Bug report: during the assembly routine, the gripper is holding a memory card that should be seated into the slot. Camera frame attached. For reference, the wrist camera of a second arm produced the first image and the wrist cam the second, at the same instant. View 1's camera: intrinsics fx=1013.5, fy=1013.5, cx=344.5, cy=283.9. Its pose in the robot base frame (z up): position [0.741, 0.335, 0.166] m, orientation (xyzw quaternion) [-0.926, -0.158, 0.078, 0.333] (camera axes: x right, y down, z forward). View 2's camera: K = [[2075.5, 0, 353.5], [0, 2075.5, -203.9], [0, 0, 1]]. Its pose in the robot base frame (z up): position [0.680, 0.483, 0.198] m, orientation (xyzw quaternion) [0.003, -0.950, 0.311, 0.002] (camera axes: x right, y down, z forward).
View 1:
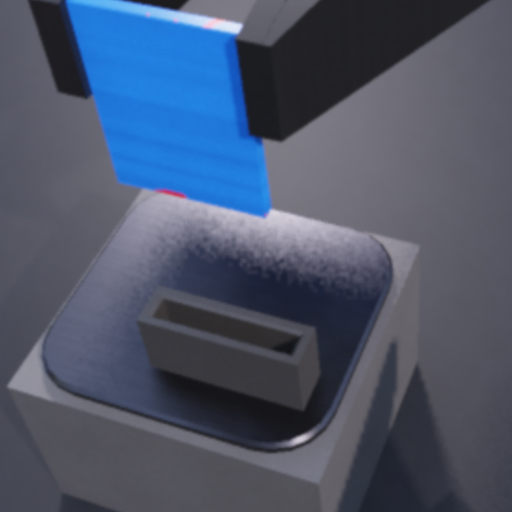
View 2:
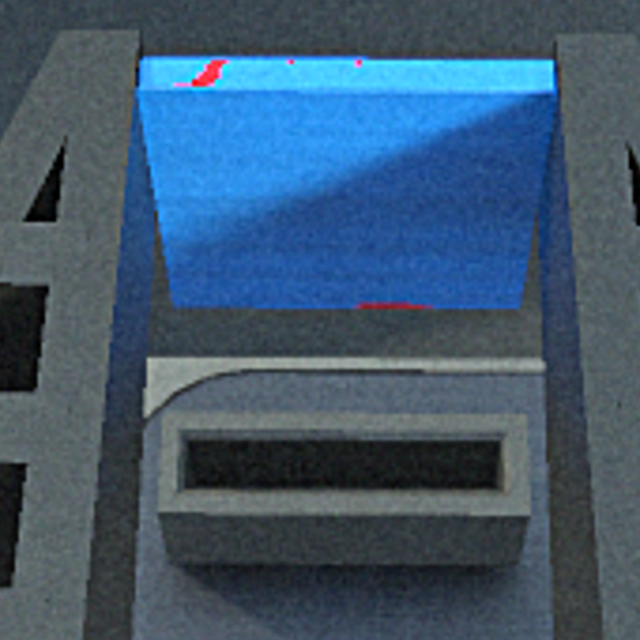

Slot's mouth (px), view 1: x=225, y=323
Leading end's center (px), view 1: x=193, y=196
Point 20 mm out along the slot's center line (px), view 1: x=208, y=246
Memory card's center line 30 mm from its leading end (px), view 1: x=157, y=25
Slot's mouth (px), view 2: x=344, y=462
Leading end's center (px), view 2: x=346, y=295
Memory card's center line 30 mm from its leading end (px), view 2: x=347, y=90
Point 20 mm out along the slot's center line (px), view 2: x=345, y=372
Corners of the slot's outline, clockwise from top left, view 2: x=186, y=435, x=503, y=438, x=505, y=489, x=183, y=487
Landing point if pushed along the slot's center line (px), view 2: x=345, y=450
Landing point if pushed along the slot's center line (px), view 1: x=222, y=328

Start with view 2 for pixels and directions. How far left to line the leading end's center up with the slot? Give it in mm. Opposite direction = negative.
0

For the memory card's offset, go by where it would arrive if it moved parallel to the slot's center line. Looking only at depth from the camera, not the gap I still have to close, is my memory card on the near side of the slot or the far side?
It's on the far side.

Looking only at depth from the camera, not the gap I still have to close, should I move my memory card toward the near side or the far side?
Toward the near side.

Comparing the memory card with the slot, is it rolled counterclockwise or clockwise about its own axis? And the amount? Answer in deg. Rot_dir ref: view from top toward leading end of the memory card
0°

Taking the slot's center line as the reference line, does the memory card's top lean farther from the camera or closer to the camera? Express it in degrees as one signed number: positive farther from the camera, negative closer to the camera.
0
